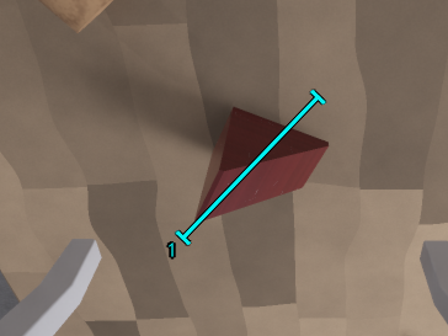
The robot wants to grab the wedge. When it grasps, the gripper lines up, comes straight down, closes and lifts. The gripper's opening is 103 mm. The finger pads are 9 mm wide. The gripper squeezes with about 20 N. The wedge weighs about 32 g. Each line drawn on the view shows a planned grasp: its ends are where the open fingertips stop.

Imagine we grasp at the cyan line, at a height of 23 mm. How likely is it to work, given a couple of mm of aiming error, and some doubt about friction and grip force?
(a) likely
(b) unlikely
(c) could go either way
a
